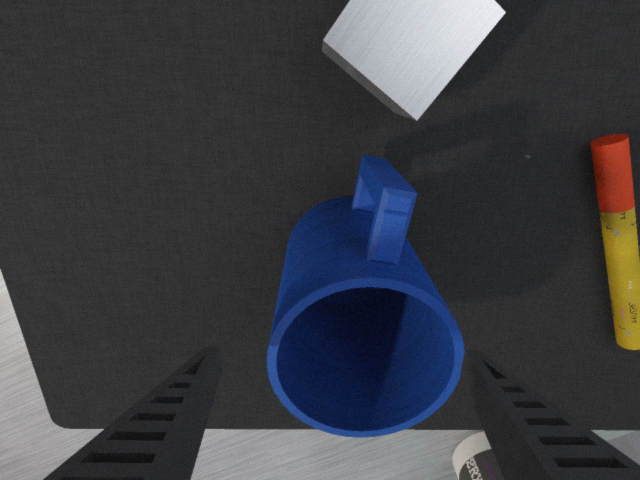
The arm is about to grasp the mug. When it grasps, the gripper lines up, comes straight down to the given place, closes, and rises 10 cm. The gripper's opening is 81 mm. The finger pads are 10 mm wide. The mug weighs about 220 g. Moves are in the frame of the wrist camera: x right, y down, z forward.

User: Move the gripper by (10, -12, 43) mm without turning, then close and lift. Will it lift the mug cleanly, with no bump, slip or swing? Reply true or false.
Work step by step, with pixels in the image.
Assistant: Open fingertips: (268, 301) and (449, 304)
Their height above the table: 68 mm
Way in: clear.
The fingers overlap it by 34 mm from their tips.
Width at the pads: 72 mm
Once gripped, the pads press on it head-on.
Weight: about 220 g
Center of mass: (354, 278), 5 mm horizontally from the middle of where it's gripped
The pads can hold that.
Answer: true

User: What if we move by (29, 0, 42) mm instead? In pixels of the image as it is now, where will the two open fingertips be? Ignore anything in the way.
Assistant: (311, 329) and (492, 332)

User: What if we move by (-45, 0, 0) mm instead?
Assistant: (84, 359) and (327, 362)

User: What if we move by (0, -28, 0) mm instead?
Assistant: (220, 274) and (462, 278)

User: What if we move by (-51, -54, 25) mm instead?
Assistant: (110, 204) and (313, 208)

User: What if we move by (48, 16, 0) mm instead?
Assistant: (365, 407) and (606, 410)

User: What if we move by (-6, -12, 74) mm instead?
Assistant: (245, 291) and (398, 294)

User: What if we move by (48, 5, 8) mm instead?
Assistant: (362, 364) and (588, 367)

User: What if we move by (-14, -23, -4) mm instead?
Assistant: (174, 291) and (423, 295)
